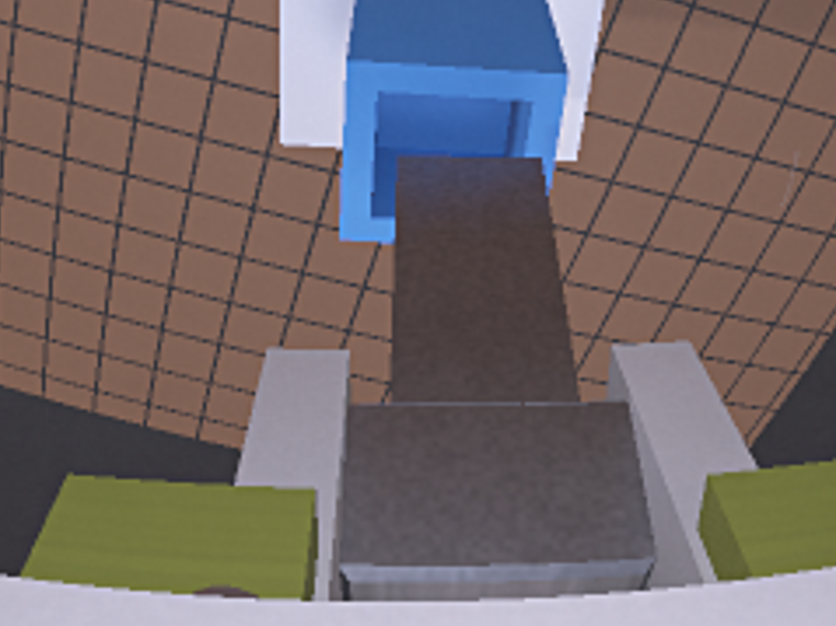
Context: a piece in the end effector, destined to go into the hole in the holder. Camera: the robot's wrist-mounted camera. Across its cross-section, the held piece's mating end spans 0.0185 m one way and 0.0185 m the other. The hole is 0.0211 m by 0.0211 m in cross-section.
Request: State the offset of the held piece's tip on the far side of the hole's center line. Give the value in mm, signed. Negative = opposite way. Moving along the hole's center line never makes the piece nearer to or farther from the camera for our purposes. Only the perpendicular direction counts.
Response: +2
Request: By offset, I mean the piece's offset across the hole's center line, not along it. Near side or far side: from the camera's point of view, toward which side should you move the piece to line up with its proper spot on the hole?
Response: Near side
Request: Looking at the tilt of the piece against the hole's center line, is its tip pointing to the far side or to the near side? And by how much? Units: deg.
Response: Near side, 4°
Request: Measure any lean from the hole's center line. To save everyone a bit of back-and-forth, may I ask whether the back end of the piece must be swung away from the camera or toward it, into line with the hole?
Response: Toward
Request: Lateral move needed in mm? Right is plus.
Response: -2 mm
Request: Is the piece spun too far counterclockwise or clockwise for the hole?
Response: Counterclockwise
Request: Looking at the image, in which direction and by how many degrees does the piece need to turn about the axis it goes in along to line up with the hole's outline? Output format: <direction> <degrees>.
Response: clockwise 4
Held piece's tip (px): (467, 212)
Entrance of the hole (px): (448, 161)
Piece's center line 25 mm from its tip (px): (475, 352)
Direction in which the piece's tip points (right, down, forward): [0.00, -0.53, 0.85]
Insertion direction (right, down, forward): [0.00, -0.46, 0.89]
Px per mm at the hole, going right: 7.1
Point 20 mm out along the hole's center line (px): (453, 249)
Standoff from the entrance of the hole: 10 mm
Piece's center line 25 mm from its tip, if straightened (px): (476, 341)
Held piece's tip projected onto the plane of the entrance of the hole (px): (464, 172)
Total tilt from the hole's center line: 4°
